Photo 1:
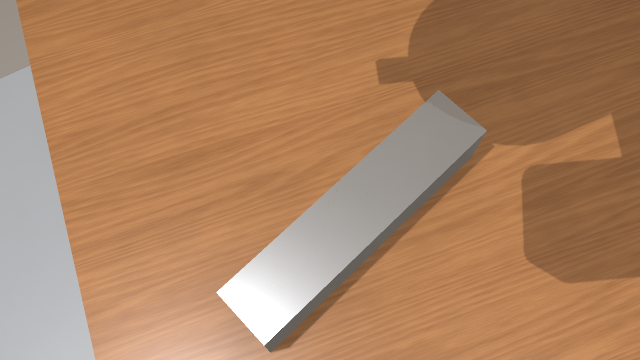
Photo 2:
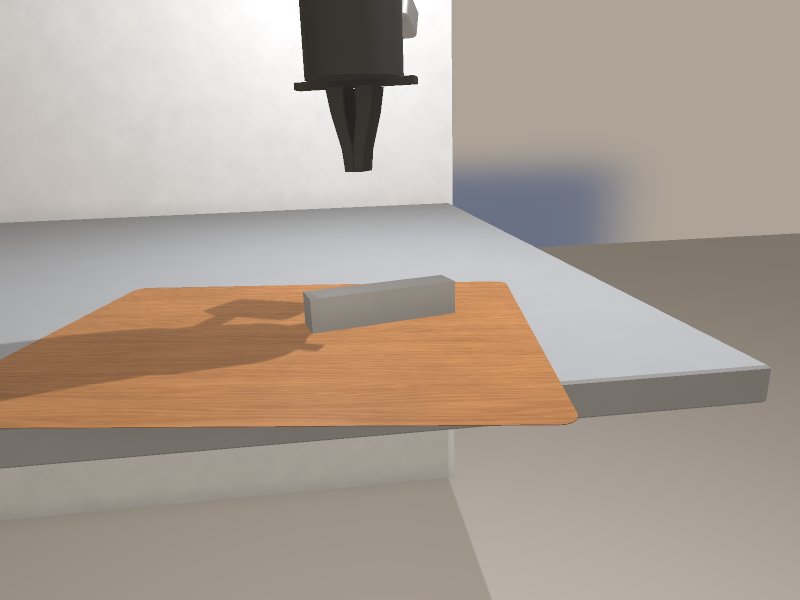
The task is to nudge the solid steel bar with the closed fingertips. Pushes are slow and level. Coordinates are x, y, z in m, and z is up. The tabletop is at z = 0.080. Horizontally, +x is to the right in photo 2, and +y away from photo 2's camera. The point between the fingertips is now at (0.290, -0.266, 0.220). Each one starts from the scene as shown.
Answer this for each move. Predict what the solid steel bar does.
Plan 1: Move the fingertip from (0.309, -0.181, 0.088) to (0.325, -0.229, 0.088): It slides, and turns clockwise by about 30° (seen from above).
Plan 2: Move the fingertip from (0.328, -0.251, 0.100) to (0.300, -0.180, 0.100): It slides, and turns counterclockwise by about 50° (seen from above).
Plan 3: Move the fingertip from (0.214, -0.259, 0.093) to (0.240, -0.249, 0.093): It slides along with almost no turn.
